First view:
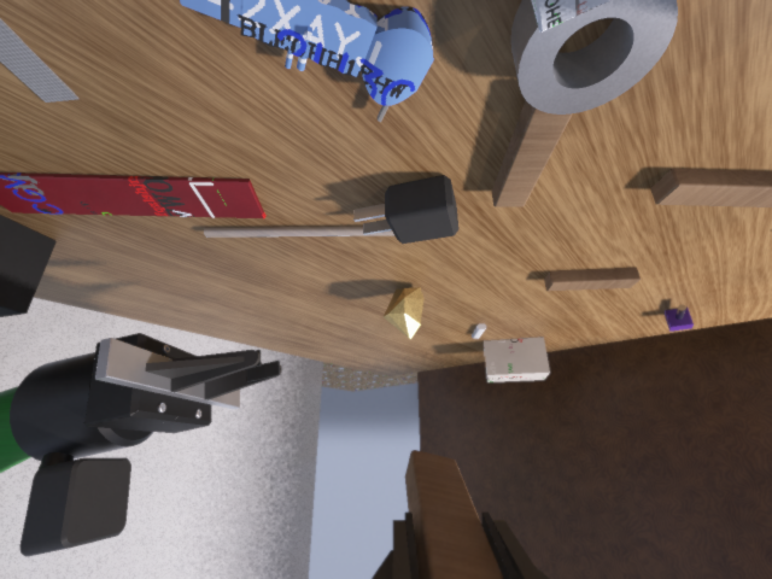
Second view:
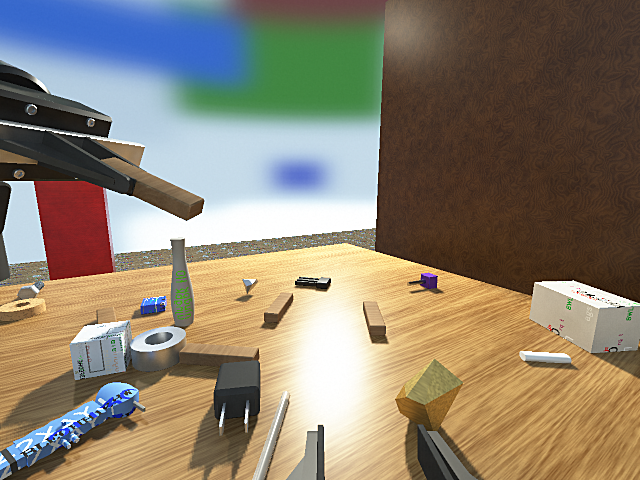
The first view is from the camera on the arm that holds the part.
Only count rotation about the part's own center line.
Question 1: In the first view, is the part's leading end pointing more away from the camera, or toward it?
Away

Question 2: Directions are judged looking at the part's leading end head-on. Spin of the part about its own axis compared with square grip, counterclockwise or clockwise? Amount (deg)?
14° counterclockwise

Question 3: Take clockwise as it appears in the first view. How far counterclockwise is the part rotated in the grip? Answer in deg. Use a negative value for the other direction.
-14
